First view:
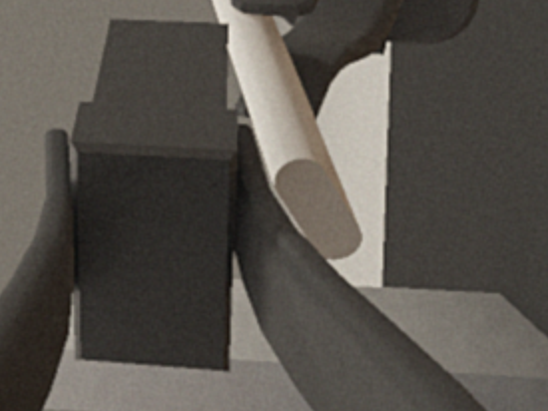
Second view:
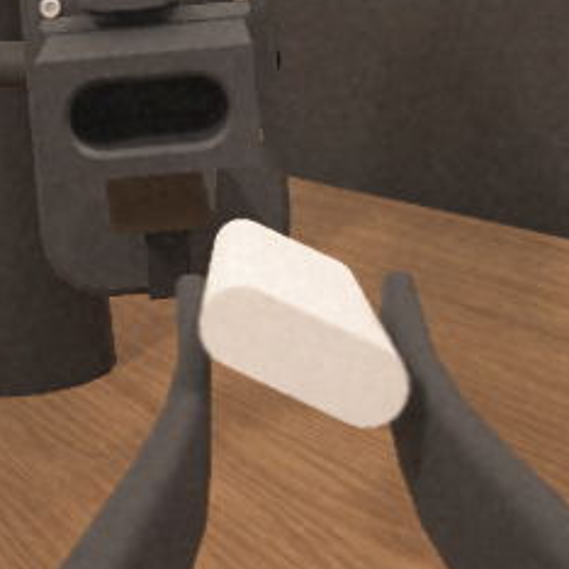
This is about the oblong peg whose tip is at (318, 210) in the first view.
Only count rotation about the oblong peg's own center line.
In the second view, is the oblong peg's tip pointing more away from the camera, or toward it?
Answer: away

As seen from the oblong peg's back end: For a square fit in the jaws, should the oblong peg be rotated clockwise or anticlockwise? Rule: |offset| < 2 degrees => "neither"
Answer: anticlockwise

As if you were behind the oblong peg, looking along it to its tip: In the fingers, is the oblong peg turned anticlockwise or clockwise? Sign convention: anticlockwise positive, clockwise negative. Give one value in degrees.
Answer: -26
